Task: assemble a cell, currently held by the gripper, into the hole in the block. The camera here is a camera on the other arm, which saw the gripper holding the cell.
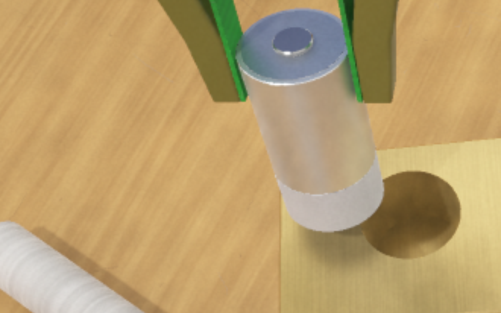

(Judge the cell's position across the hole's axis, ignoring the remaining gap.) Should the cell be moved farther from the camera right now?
No

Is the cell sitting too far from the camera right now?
Yes

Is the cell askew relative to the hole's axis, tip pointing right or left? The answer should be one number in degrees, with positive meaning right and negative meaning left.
-4

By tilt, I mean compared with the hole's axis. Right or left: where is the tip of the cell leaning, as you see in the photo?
left

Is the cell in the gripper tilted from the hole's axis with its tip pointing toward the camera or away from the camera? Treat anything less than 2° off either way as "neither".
Toward

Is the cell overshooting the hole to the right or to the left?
left

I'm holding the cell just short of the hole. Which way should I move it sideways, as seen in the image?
Right.

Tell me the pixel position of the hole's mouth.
(410, 213)

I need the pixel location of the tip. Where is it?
(334, 194)

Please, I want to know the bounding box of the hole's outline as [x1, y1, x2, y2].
[359, 170, 461, 258]

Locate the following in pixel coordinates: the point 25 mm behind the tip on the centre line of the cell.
(315, 125)

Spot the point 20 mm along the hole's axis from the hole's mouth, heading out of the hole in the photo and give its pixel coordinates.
(399, 173)

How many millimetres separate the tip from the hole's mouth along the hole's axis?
7.8 mm

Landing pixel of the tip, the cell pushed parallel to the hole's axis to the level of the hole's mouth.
(340, 209)

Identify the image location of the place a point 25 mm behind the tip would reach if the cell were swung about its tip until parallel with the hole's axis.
(313, 140)
